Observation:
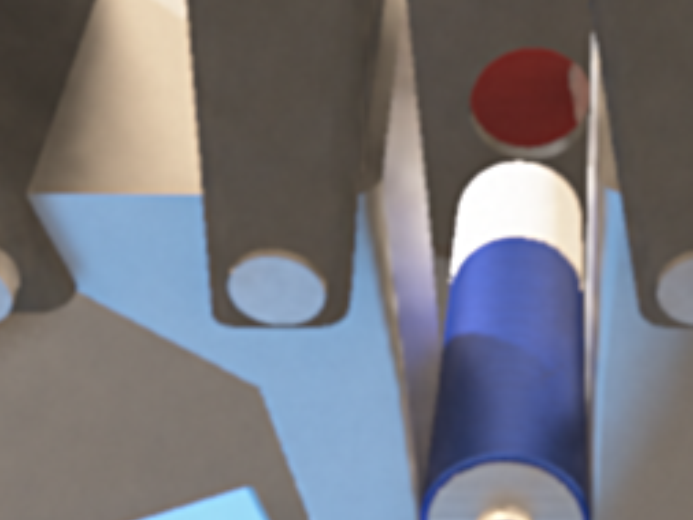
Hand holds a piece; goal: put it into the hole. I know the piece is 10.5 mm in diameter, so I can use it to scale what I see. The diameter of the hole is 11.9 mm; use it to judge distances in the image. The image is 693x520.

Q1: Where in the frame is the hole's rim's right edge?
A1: (592, 97)

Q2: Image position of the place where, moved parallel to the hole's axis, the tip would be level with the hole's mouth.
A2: (508, 115)

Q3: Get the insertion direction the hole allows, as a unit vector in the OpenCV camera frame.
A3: [-0.08, -0.67, 0.73]

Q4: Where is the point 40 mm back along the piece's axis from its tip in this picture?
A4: (507, 488)

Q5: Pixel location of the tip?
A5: (520, 217)

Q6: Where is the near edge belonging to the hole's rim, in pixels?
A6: (524, 47)

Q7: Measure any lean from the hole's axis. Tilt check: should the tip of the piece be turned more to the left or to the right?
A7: left

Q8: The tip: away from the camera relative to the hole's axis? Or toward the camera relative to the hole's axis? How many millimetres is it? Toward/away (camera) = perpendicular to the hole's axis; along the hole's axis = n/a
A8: Away, 1 mm

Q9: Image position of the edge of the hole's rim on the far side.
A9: (537, 158)

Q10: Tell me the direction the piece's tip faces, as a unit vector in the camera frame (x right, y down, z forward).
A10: [0.00, -0.57, 0.82]

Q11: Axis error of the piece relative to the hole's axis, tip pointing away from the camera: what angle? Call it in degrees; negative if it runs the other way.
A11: 8

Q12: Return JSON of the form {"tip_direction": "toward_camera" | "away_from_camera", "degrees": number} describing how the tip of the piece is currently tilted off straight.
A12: {"tip_direction": "away_from_camera", "degrees": 8}

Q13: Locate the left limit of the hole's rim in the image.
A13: (470, 112)
